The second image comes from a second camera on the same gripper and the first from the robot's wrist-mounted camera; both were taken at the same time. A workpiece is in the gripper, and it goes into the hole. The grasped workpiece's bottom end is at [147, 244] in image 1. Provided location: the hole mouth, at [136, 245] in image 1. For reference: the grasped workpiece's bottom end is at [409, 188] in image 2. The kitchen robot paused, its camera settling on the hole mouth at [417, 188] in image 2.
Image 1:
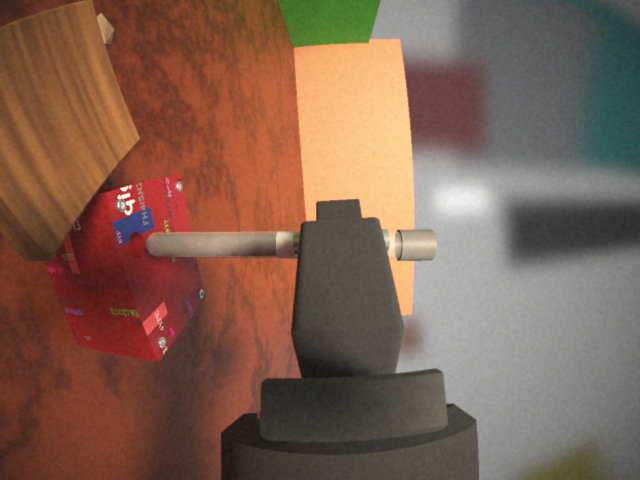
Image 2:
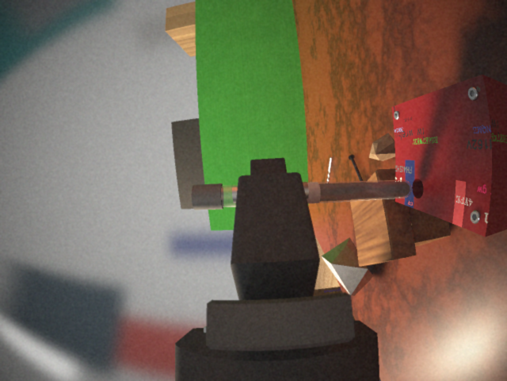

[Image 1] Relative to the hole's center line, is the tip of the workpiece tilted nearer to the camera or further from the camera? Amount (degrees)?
3.0° nearer

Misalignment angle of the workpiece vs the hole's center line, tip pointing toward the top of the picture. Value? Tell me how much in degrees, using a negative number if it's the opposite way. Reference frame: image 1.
3.5

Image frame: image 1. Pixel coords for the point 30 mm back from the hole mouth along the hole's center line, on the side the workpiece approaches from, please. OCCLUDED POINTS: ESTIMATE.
[209, 240]

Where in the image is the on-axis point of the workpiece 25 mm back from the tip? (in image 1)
[211, 244]

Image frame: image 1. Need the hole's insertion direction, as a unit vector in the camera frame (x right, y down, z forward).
[-1.00, 0.06, 0.06]

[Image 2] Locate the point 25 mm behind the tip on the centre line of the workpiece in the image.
[365, 190]

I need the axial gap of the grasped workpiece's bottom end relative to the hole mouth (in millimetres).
5

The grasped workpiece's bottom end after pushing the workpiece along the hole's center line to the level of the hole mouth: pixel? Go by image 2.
[417, 188]

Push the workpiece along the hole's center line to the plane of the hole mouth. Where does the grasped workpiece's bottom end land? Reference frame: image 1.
[137, 244]
